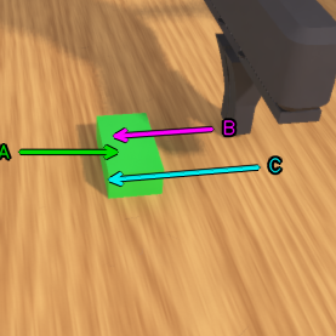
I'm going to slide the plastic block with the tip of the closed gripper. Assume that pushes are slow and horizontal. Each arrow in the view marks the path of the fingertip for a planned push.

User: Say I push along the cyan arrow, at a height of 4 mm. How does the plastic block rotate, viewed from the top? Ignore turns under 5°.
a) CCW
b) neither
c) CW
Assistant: c

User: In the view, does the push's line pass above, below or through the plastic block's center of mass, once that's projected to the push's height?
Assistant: Below it

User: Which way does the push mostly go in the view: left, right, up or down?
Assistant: left
